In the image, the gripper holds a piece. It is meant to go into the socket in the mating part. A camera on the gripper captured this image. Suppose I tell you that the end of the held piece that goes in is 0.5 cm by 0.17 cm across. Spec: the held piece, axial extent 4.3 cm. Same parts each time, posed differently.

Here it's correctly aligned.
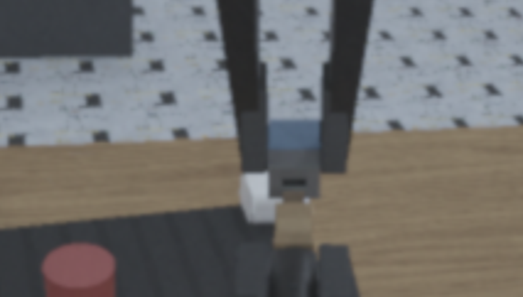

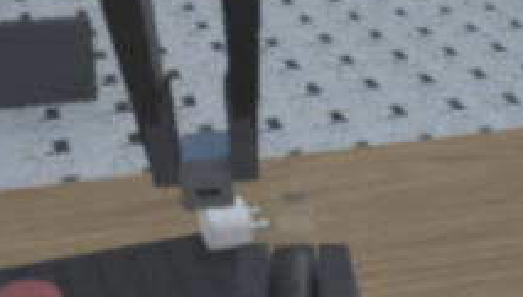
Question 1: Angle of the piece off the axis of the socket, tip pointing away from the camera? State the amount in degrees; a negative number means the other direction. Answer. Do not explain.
-2
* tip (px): (293, 194)
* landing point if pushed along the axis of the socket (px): (292, 184)
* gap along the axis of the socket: 4 mm

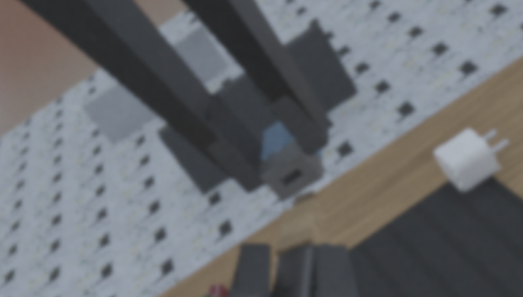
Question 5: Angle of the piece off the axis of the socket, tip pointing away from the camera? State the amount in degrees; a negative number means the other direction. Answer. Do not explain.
0
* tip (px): (305, 195)
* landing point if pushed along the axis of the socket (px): (305, 172)
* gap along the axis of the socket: 10 mm

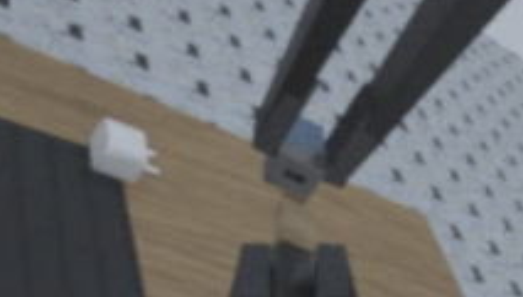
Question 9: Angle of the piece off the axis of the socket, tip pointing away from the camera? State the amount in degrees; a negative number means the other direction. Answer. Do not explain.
0
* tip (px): (293, 194)
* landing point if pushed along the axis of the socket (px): (294, 176)
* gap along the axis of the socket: 8 mm

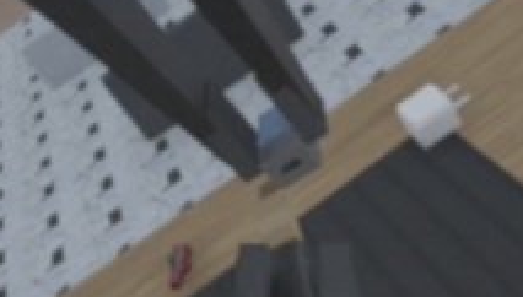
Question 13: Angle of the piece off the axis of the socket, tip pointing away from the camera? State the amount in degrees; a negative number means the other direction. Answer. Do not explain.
-4
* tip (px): (268, 183)
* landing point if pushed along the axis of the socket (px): (267, 154)
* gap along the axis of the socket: 12 mm

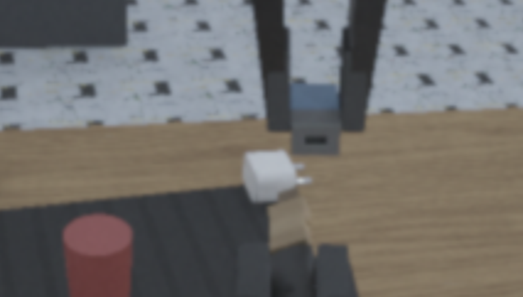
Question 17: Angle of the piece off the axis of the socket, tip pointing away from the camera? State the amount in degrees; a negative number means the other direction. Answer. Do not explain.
-1
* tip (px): (288, 191)
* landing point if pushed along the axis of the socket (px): (288, 141)
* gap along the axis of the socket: 23 mm

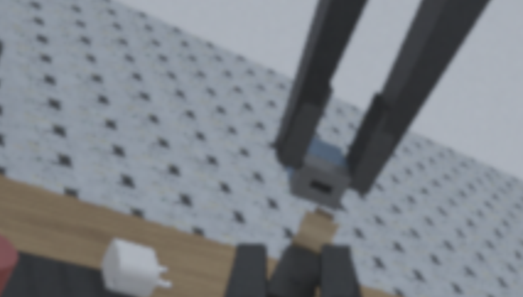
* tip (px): (324, 212)
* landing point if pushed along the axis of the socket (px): (320, 194)
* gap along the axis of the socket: 11 mm

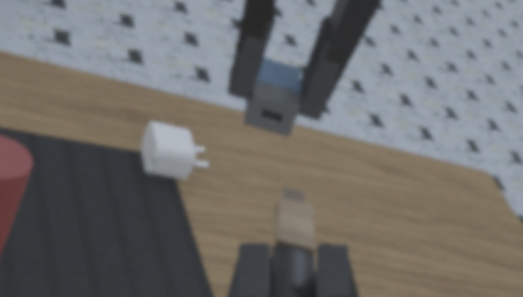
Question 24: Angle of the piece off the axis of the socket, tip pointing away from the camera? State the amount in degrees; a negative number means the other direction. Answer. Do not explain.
-1
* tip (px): (293, 191)
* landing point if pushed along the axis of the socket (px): (293, 132)
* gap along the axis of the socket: 28 mm
